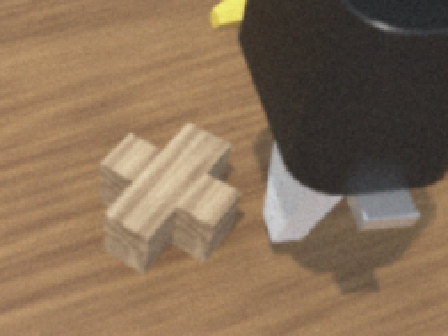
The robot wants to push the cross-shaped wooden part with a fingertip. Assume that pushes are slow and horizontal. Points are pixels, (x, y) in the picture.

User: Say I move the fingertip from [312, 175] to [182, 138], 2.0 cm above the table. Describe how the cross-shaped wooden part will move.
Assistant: It slides, and turns counterclockwise by about 35° (seen from above).
